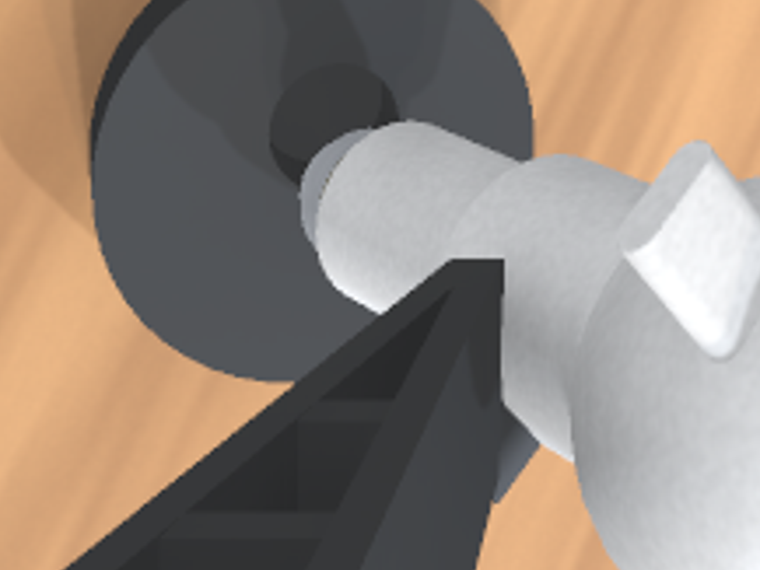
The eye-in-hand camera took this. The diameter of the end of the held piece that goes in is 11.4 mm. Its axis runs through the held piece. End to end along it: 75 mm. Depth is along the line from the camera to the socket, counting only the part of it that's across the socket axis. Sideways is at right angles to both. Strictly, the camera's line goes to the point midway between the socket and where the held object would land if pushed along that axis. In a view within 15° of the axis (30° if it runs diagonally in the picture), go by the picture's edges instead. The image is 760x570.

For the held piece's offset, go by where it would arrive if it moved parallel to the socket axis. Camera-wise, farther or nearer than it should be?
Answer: Farther
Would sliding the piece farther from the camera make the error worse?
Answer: Yes
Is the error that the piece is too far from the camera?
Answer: Yes
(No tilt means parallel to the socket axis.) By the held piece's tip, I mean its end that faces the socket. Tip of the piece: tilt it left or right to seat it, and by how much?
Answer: Right by 19.2°
